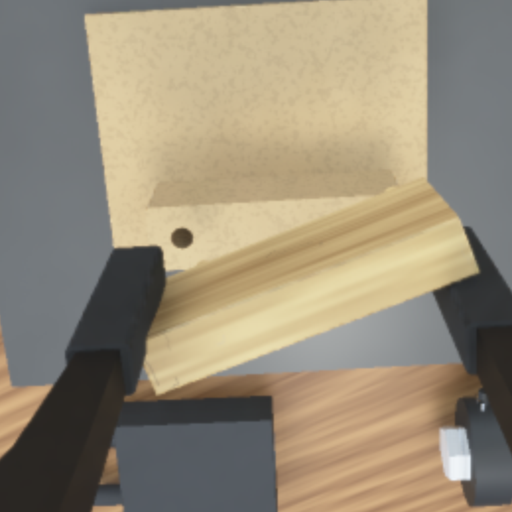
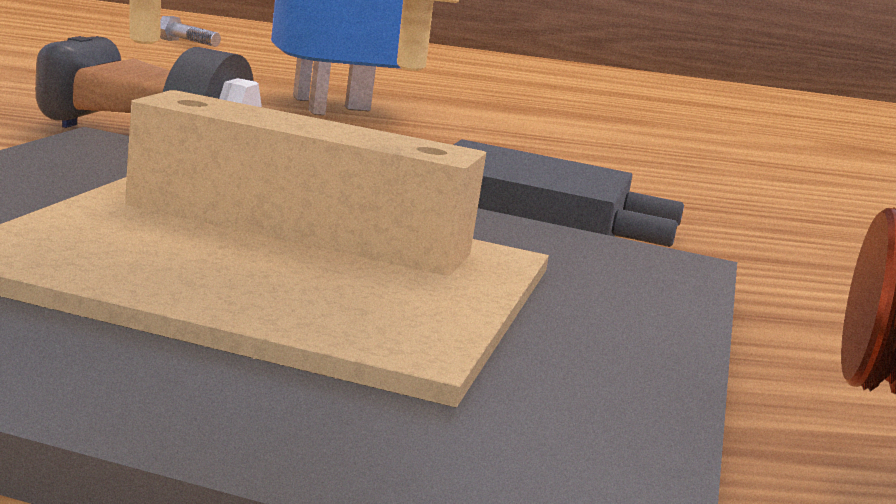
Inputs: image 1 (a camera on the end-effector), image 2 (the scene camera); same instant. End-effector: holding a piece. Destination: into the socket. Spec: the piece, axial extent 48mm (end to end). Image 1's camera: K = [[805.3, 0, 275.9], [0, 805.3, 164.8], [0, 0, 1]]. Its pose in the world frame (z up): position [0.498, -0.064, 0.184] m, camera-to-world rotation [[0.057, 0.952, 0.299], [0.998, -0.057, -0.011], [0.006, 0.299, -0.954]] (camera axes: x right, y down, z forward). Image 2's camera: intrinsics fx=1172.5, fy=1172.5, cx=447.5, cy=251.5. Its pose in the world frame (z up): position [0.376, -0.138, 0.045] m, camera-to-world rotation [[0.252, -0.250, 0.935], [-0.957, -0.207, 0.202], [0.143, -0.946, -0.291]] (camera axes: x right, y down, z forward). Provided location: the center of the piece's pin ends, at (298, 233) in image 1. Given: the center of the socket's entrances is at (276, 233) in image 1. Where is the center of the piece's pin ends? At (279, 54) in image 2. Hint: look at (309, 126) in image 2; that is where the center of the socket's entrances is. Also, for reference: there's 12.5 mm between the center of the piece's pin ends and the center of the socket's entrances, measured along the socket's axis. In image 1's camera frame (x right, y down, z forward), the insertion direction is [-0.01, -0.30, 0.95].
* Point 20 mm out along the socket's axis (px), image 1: (276, 267)
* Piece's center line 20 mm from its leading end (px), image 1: (300, 260)
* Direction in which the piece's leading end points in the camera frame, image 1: [0.01, -0.18, 0.98]
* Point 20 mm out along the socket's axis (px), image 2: (321, 14)
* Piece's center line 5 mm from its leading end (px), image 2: (281, 26)
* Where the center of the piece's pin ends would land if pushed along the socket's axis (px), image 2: (272, 124)
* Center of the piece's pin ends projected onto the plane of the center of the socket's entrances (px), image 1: (297, 214)
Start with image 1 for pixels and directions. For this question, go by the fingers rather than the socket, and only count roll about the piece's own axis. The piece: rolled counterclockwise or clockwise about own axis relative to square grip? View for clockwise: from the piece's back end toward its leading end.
Counterclockwise
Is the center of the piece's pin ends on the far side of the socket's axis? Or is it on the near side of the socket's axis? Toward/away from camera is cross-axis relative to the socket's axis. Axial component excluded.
Near side
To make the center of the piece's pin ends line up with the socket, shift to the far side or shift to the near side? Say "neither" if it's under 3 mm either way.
Far side
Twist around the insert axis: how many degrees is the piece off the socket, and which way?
19°, counterclockwise
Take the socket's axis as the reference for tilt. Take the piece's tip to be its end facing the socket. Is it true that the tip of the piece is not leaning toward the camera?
Yes
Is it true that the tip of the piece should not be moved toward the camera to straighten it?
No
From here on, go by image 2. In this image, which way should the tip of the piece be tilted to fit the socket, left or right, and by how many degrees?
Left, 2 degrees
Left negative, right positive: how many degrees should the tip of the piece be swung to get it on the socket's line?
-2°
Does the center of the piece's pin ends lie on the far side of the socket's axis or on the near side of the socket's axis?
Near side
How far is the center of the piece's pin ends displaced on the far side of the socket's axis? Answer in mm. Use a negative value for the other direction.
-2.4
